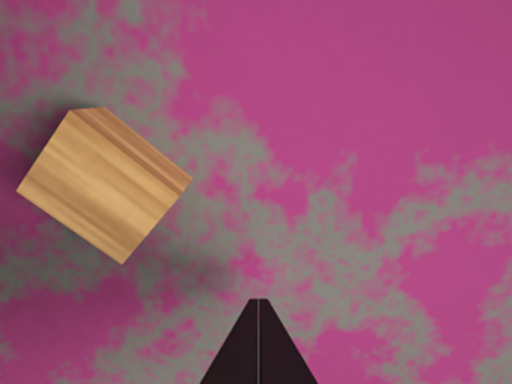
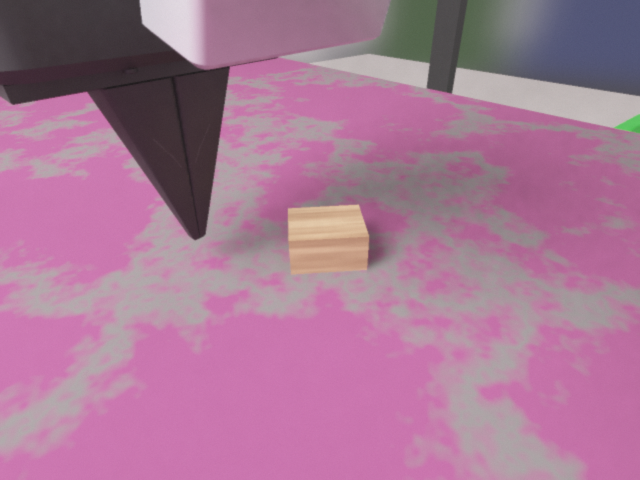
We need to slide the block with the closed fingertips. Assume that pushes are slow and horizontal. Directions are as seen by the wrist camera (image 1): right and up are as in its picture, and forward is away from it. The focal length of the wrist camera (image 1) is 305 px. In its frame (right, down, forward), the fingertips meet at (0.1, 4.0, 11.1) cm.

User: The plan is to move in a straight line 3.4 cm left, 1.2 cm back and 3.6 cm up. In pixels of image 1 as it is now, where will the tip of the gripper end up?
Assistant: (154, 205)

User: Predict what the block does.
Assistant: It slides, and turns counterclockwise by about 10° (seen from above).

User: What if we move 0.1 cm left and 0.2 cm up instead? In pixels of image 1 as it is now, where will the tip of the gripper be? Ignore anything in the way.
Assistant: (254, 296)
